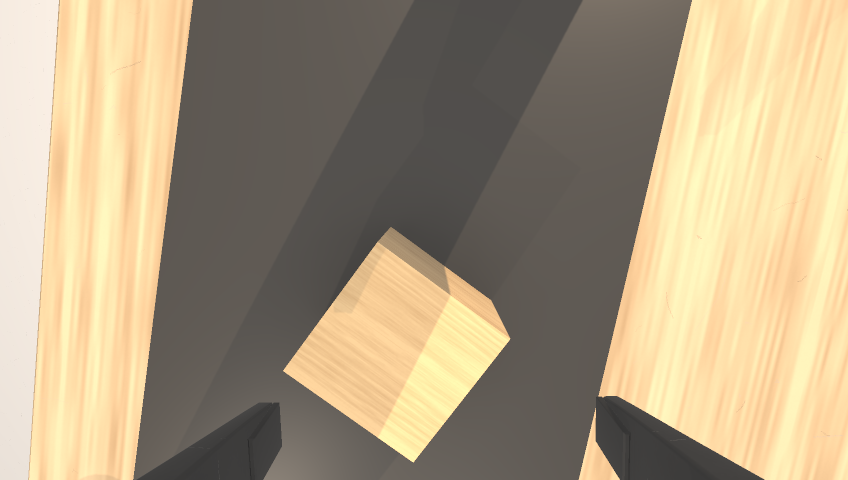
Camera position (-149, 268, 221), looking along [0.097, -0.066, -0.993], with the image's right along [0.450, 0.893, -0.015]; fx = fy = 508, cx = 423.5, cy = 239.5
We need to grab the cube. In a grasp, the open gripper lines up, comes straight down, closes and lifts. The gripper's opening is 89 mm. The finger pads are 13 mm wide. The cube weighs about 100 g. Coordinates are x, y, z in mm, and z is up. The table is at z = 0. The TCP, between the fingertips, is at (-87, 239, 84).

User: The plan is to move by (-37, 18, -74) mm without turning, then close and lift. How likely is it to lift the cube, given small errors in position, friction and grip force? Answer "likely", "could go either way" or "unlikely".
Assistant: unlikely
